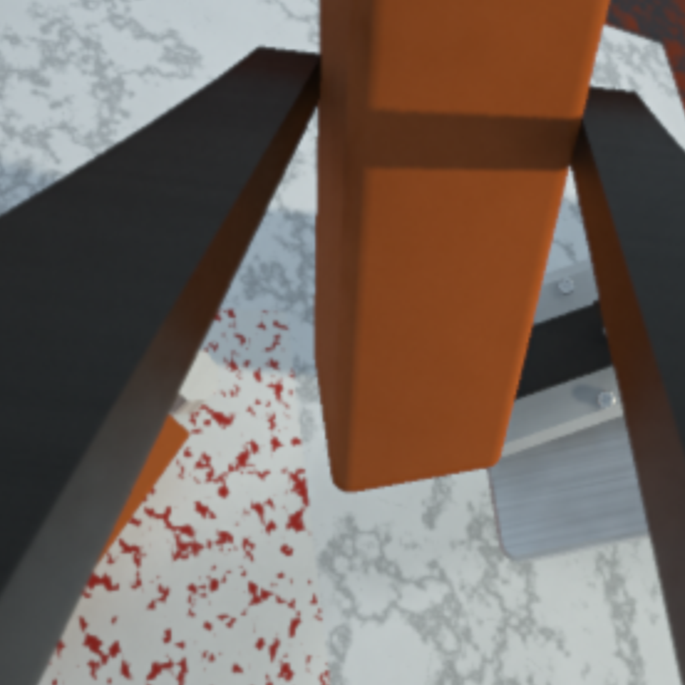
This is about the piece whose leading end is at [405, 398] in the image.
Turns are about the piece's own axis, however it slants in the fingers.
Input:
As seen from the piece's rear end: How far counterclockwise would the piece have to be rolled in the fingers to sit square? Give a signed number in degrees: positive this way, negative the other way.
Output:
-17

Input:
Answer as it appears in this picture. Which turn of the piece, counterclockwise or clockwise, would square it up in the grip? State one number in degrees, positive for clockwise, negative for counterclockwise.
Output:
17

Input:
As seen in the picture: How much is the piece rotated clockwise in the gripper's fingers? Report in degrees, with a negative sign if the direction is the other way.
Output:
-17
